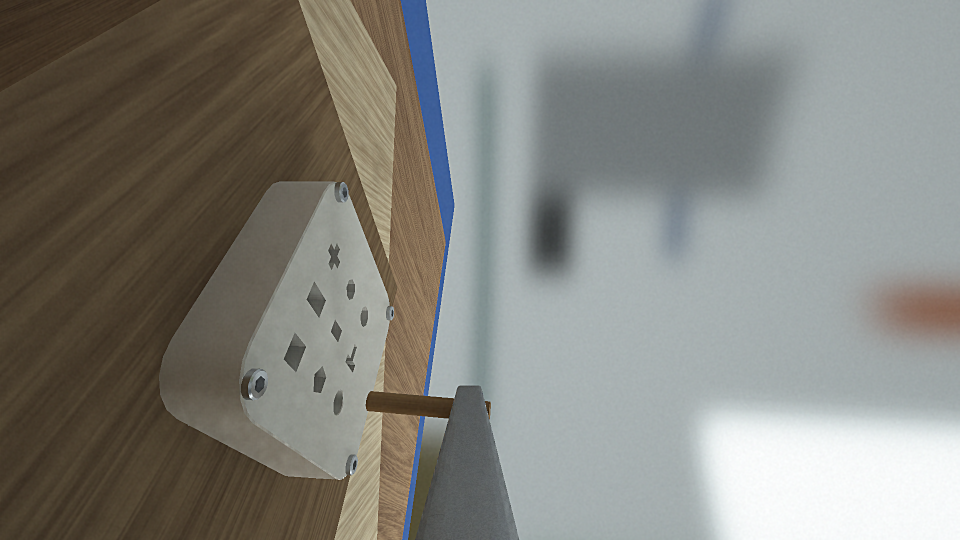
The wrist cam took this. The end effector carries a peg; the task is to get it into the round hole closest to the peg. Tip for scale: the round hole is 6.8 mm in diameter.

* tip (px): (369, 401)
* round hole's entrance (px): (338, 402)
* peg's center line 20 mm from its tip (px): (436, 407)
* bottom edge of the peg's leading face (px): (368, 411)
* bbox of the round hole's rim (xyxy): [333, 390, 343, 414]
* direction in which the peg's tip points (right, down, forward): [-0.99, -0.04, 0.13]
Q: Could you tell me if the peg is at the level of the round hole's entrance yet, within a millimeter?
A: no
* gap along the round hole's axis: 10 mm
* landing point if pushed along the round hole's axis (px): (337, 399)
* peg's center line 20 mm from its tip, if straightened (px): (437, 404)
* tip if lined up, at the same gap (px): (370, 404)
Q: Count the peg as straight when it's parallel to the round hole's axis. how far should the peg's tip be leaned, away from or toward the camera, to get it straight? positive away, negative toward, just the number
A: -3°
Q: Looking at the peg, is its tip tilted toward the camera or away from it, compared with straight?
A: away
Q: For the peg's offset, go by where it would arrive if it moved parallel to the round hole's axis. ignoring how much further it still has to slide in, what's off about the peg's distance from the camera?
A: it's too close
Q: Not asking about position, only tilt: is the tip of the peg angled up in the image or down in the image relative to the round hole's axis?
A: up
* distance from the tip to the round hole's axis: 1 mm
